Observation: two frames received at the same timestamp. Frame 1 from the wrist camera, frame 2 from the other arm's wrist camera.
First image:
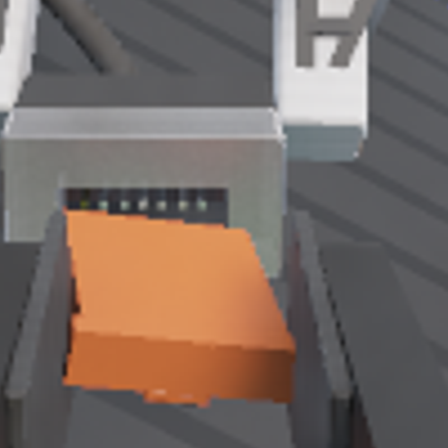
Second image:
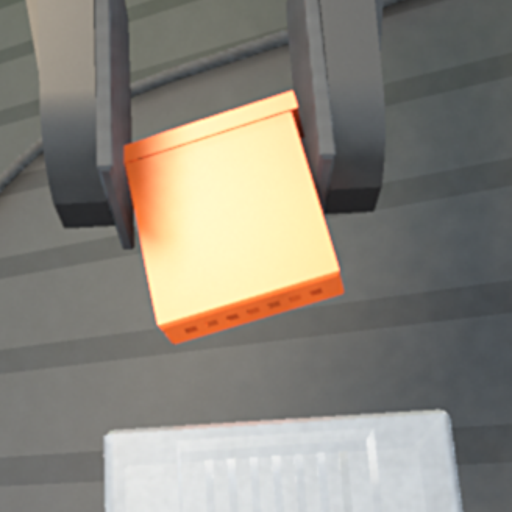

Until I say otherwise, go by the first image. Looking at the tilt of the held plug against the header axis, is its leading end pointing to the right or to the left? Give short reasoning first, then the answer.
Leading end at [151, 239]
20 mm back along its center line: [186, 365]
If it were straight, that would be at [146, 342]
The difference has a component of 41.7 px to the right
At about 12.89 px/mm, that's 41.7 / 12.89 = 3.2 mm
Its rear end leans asin(3.2 / 20) = 9° that way, so its leading end points to the left
So: Left

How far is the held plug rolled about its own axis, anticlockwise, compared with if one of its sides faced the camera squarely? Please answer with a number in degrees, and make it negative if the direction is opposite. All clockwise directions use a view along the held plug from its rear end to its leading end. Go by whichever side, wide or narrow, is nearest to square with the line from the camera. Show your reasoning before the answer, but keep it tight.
Across its leading end, its midline runs from [60, 229] to [239, 249]
Square to the camera, that would run from [62, 264] to [240, 214]
So it's rolled about 25° clockwise
So: -25

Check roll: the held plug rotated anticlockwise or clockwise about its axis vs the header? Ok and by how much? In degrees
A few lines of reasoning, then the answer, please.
Across its leading end, its midline runs from [60, 229] to [239, 249]
Matched to the header, that would run from [58, 245] to [242, 233]
So it's rolled about 12° clockwise
So: Clockwise, 12°

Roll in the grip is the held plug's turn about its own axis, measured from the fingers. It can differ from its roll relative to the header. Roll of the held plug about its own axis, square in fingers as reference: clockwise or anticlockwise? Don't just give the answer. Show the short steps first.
Across its leading end, its midline runs from [60, 229] to [239, 249]
Square in the fingers, that would run from [58, 246] to [242, 232]
So it's rolled about 12° clockwise
So: Clockwise

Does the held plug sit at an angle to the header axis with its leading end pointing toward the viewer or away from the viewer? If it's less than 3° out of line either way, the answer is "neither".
Toward

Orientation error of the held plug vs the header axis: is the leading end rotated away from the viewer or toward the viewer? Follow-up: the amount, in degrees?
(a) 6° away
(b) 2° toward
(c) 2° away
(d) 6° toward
d

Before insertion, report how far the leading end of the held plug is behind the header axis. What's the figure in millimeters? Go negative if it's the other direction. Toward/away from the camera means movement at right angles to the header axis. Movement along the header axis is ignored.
-1.9
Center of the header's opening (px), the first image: [142, 210]
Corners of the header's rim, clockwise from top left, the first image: [56, 188], [228, 188], [227, 231], [58, 231]
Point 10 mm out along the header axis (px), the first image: [139, 250]
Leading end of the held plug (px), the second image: [253, 311]
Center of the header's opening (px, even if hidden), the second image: [274, 440]
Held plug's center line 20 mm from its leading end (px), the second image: [209, 138]
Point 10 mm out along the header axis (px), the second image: [266, 335]
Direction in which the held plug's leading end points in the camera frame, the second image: [0.22, 0.89, -0.40]
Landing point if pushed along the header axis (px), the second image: [262, 436]
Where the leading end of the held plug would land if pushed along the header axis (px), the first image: [153, 193]

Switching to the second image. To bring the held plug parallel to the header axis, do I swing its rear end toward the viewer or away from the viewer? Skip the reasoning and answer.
Toward

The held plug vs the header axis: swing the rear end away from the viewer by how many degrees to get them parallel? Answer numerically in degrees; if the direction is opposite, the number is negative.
-6

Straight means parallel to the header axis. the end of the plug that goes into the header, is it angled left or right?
right

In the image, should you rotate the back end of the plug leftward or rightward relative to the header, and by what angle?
Rightward, 9°
